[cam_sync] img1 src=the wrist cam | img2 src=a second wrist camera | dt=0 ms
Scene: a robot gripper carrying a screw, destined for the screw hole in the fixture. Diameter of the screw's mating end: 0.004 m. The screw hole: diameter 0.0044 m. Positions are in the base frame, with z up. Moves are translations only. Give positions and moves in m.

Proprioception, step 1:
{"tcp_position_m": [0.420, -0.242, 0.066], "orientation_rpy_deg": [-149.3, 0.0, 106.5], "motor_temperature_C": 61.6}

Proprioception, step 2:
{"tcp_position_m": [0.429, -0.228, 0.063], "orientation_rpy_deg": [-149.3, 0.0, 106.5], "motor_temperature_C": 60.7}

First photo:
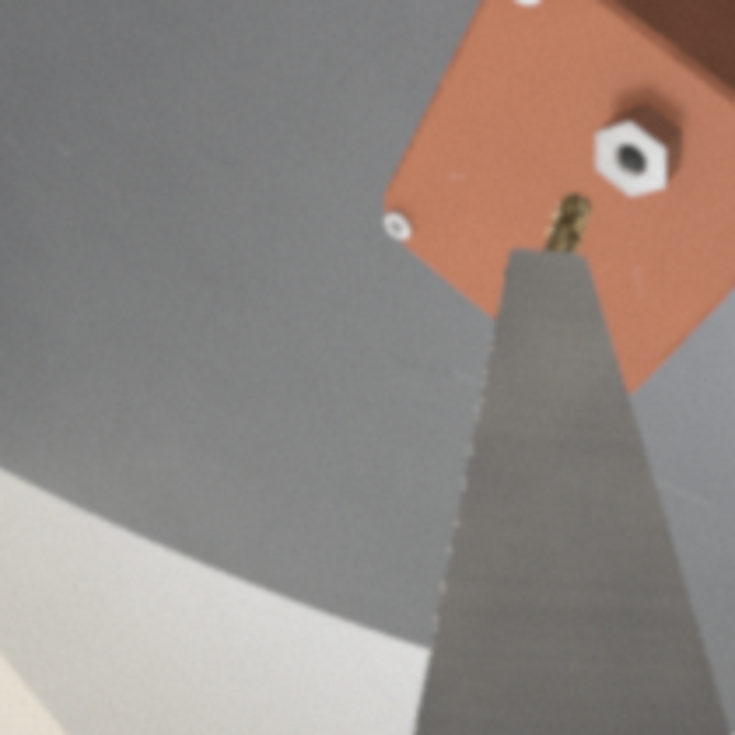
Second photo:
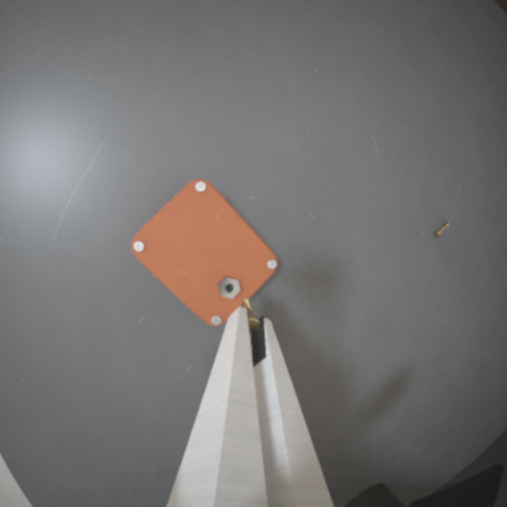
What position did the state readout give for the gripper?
[0.429, -0.228, 0.063]

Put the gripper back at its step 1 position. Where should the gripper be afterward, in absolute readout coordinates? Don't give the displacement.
[0.420, -0.242, 0.066]

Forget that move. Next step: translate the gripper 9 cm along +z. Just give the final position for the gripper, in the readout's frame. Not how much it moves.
[0.429, -0.228, 0.153]
